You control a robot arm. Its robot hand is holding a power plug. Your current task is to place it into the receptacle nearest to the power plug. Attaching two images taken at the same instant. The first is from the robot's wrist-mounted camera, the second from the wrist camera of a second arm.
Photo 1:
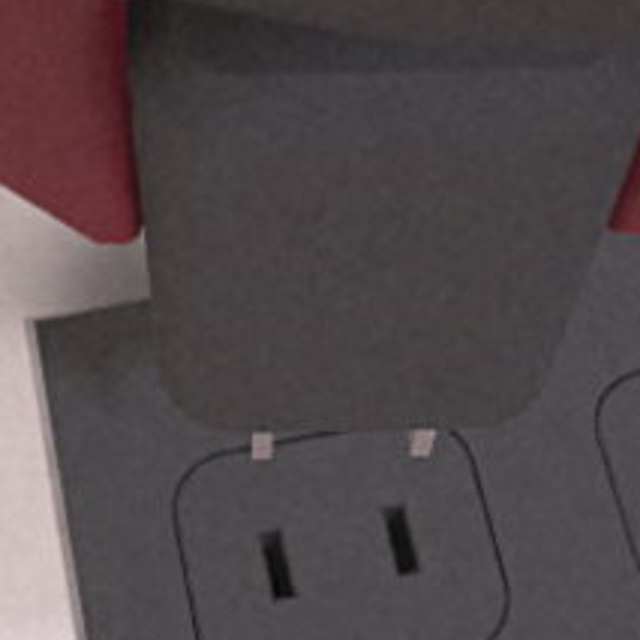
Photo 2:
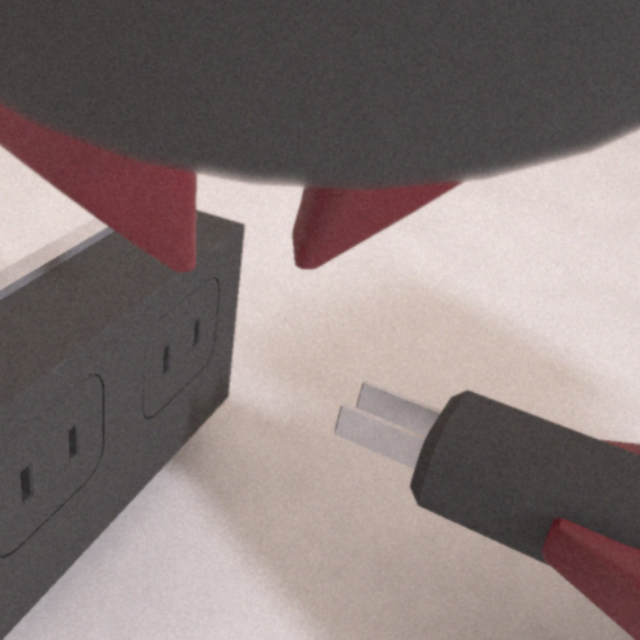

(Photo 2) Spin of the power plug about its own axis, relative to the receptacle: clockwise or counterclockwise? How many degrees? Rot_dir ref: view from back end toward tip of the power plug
Clockwise, 10 degrees
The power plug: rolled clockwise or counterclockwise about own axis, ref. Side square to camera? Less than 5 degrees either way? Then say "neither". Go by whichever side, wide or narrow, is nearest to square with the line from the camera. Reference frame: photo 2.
Counterclockwise
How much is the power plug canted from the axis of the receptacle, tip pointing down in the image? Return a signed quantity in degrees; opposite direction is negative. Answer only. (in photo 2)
-1
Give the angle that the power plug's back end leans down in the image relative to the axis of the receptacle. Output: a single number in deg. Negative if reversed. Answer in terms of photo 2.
1
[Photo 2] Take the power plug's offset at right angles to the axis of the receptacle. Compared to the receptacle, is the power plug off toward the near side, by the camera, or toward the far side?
Toward the far side, 1 mm.
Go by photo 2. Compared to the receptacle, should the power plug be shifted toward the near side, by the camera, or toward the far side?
Toward the near side, 1 mm.
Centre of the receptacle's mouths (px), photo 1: [338, 550]
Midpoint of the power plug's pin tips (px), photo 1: [338, 422]
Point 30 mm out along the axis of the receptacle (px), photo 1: [354, 450]
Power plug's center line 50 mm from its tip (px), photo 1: [381, 95]
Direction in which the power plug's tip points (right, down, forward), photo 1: [0.02, 0.47, 0.88]
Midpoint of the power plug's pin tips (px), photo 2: [349, 405]
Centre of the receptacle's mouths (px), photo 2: [182, 346]
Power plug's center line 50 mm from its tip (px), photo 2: [626, 521]
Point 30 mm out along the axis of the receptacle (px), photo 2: [310, 396]
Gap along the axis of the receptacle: 38 mm
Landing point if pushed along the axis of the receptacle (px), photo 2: [186, 342]
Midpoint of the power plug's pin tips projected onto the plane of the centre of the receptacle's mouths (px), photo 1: [322, 554]
